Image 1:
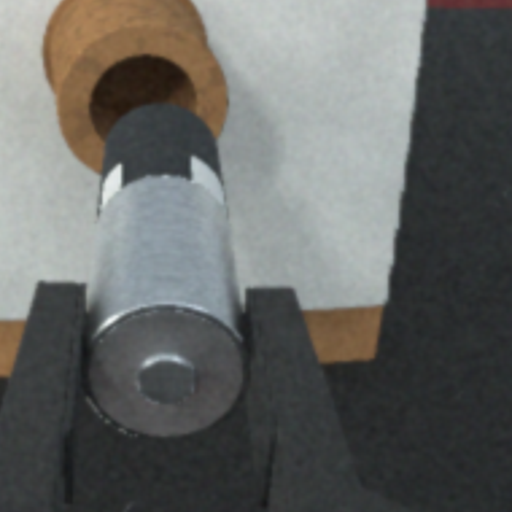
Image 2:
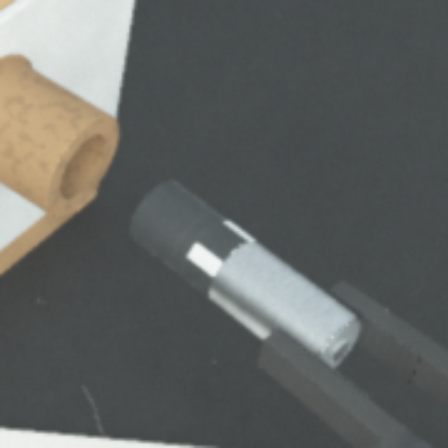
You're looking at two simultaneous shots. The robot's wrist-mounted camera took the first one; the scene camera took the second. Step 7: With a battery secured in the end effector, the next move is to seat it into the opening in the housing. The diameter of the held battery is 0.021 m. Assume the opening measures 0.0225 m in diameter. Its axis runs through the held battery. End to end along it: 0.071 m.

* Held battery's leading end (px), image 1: [160, 156]
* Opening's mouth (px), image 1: [143, 106]
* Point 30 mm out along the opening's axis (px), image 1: [163, 165]
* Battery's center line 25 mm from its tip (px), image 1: [162, 216]
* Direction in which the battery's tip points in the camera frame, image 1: [0.00, -0.28, 0.96]
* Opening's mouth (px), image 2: [83, 166]
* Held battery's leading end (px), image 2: [153, 209]
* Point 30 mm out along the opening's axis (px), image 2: [162, 215]
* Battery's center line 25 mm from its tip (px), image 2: [215, 257]
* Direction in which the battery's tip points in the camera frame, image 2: [-0.65, -0.56, 0.51]
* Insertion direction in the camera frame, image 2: [-0.74, -0.50, 0.44]
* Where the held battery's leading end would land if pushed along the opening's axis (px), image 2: [83, 166]
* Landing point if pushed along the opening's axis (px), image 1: [143, 105]

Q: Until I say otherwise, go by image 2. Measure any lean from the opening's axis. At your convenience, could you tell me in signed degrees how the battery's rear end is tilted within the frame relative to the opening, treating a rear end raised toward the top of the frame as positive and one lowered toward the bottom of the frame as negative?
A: -5°

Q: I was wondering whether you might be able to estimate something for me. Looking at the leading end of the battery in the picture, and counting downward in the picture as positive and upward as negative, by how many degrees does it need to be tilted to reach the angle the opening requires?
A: +5°

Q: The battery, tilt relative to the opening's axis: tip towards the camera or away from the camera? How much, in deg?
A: 5 degrees away

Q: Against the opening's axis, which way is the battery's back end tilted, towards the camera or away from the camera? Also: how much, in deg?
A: 5 degrees towards
